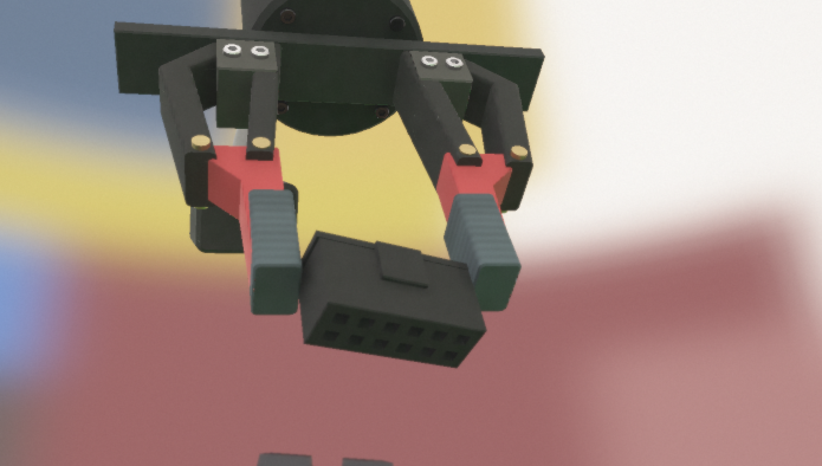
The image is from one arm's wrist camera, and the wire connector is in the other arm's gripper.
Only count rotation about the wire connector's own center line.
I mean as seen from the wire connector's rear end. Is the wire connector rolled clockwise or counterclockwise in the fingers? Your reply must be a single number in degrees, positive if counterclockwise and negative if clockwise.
16
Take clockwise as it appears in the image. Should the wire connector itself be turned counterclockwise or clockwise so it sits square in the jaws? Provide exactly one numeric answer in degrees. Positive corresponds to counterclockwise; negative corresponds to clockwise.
16
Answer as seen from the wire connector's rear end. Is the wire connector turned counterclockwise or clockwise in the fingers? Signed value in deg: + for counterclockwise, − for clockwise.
16
